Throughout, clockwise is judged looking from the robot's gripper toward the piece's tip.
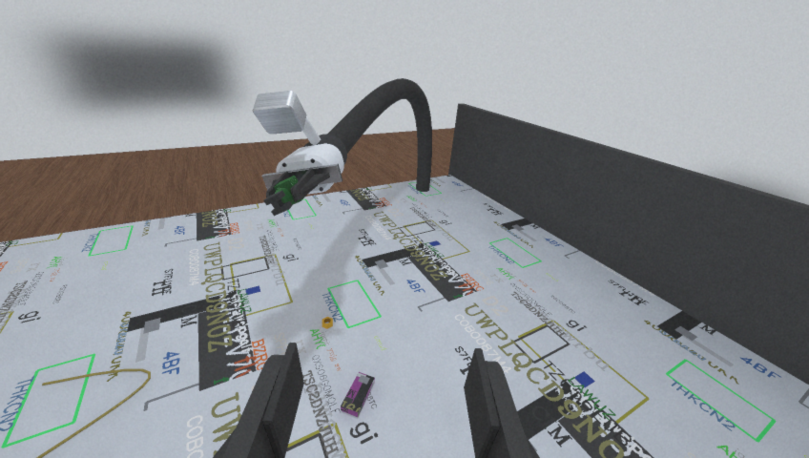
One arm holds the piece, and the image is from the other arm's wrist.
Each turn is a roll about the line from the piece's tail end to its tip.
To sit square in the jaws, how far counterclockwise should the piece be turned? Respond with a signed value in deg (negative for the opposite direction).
15
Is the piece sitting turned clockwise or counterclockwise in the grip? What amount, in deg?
15° clockwise
